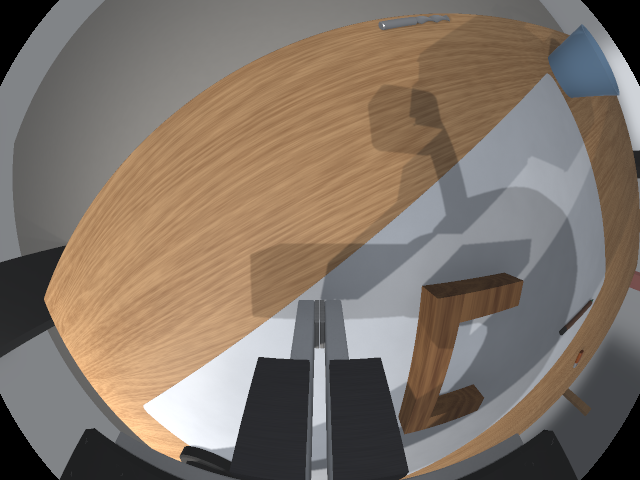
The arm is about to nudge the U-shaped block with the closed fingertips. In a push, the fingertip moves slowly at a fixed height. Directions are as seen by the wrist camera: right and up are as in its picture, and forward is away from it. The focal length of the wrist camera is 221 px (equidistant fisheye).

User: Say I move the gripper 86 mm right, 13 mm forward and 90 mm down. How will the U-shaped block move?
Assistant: It slides, and turns counterclockwise by about 15° (seen from above).

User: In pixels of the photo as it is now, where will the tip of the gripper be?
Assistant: (425, 401)

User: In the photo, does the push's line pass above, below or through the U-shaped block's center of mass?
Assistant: Below it

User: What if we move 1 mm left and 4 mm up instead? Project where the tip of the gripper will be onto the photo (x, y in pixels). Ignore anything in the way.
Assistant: (318, 306)

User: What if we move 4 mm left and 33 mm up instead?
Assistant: (313, 254)
